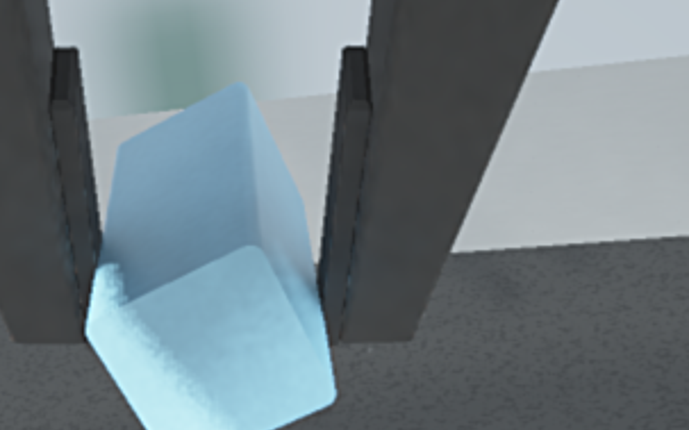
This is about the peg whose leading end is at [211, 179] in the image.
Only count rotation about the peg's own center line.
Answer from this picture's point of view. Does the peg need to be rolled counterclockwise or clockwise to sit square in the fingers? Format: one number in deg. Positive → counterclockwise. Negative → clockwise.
-27
